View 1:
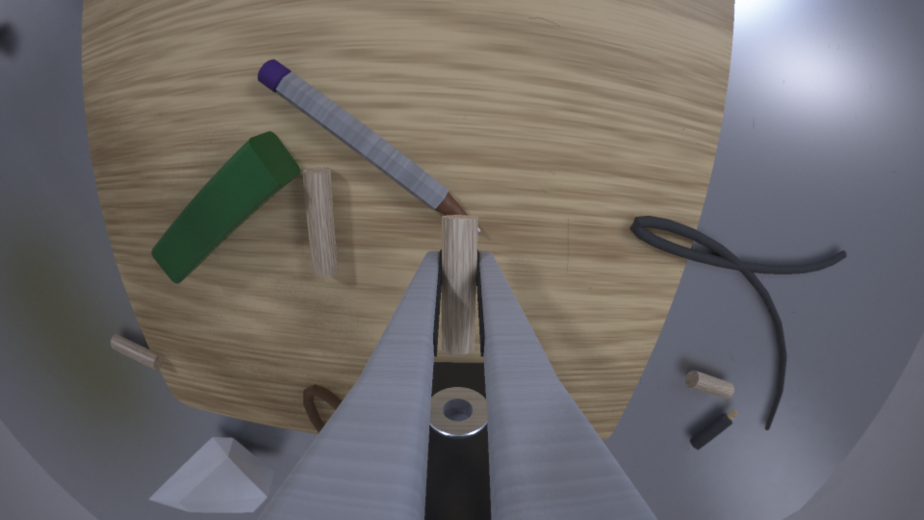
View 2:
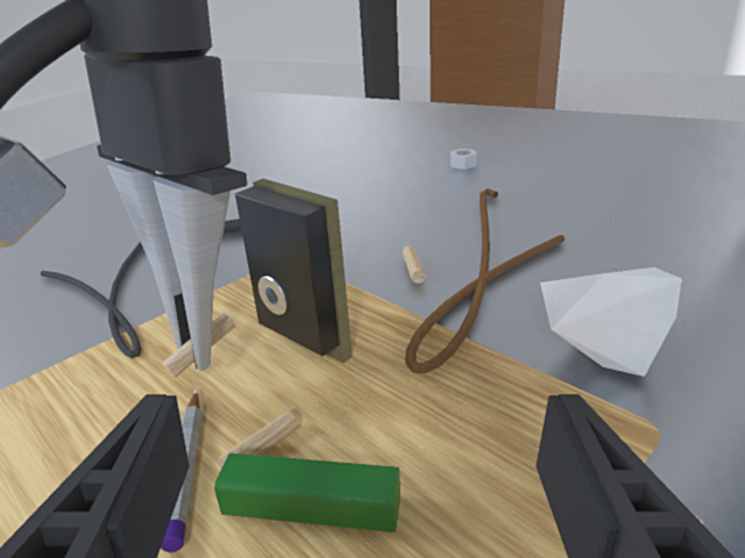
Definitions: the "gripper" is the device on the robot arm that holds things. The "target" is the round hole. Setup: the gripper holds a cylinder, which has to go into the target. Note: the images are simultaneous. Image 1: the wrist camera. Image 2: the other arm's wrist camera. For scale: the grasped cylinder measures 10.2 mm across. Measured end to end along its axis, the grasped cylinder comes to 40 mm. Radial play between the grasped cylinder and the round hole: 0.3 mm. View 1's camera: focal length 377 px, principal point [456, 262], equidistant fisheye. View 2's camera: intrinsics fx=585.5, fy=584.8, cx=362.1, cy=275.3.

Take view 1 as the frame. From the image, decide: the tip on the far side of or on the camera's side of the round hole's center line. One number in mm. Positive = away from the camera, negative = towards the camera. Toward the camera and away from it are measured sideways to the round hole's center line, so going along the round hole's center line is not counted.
0
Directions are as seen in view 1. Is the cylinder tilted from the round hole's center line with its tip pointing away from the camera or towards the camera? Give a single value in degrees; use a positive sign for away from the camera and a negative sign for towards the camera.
-14
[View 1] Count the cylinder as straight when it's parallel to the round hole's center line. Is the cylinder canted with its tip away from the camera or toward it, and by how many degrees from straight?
Tip toward the camera, 14°
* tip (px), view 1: [457, 347]
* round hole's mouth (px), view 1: [457, 409]
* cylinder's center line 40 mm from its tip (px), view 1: [460, 217]
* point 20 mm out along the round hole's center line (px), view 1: [458, 370]
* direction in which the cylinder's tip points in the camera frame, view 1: [-0.01, 0.97, 0.23]
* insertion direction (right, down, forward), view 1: [0.00, 0.89, 0.46]
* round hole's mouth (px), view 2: [271, 296]
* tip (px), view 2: [228, 320]
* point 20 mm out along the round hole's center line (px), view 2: [243, 311]
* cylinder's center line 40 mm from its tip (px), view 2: [168, 370]
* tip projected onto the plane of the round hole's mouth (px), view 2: [271, 296]
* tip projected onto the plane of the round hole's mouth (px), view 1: [457, 409]
